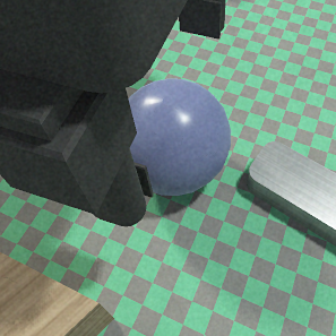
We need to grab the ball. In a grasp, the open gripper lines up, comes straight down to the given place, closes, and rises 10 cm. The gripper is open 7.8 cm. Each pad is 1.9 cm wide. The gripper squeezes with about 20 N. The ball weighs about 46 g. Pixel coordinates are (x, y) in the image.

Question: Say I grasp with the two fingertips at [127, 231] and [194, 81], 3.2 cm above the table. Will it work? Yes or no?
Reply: Yes
